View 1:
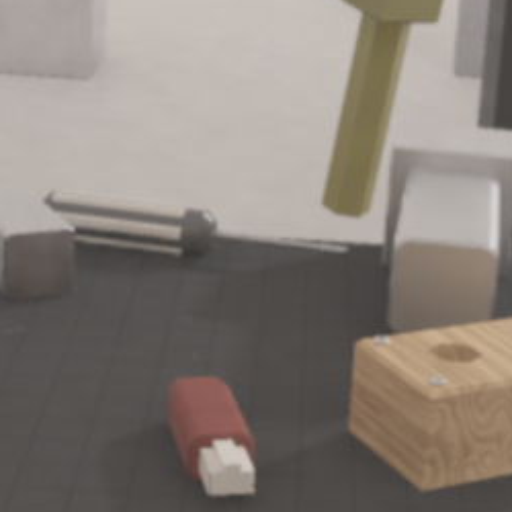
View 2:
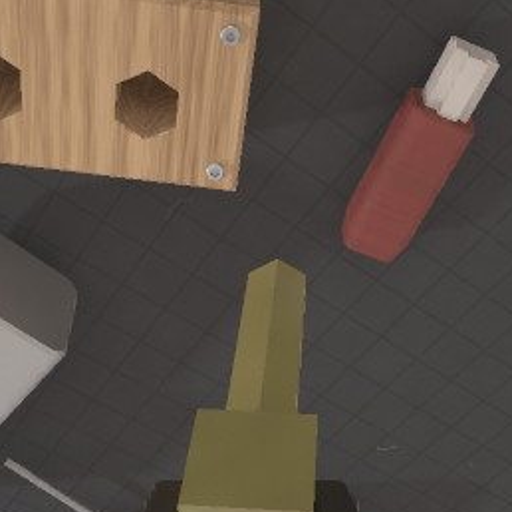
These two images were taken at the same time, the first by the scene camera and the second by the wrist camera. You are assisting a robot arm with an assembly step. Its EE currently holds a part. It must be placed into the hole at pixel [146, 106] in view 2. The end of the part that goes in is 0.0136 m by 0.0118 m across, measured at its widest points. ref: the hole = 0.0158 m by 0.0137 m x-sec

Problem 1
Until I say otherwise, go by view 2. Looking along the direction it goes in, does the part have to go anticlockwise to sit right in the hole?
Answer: No

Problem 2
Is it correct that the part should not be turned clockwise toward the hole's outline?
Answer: No

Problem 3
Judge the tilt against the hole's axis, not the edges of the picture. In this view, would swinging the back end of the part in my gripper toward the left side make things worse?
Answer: Yes

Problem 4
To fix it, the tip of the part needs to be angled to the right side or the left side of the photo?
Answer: It needs to be angled to the left side.

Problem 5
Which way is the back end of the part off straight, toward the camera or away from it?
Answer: Toward the camera, by 6°.

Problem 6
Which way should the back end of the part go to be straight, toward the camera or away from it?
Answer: Away from the camera, by 6°.

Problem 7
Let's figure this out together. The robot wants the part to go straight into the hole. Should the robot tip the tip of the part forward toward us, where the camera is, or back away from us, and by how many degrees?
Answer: Forward toward us, 6 degrees.

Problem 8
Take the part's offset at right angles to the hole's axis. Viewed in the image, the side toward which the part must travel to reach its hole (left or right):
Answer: Left

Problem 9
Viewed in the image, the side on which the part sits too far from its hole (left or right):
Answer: Right

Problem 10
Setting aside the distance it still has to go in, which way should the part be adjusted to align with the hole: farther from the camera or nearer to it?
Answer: Nearer

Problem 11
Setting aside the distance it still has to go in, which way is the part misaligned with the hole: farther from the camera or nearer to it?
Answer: Farther
